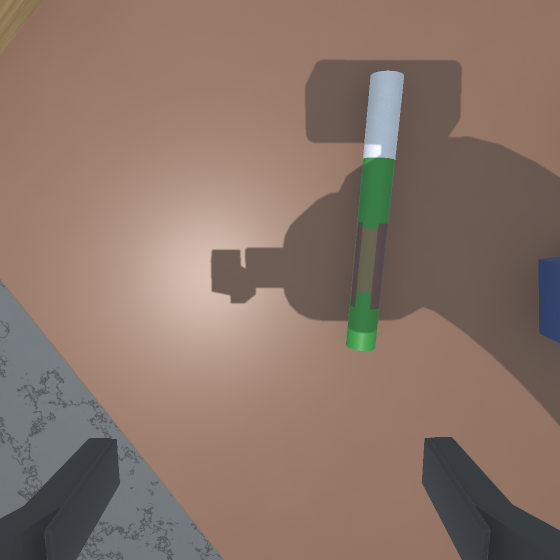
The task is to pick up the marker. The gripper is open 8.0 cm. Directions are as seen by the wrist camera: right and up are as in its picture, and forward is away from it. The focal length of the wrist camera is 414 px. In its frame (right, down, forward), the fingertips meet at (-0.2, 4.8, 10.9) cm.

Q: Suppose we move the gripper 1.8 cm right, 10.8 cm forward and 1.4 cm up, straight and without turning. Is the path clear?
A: Yes

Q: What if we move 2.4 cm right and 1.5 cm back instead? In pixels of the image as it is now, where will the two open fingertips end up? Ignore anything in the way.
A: (197, 490) and (550, 489)

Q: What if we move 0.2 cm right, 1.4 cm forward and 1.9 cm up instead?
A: (143, 377) and (412, 376)

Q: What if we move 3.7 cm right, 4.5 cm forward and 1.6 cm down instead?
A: (266, 450) and (480, 450)

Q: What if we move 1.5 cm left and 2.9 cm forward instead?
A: (108, 423) and (348, 422)
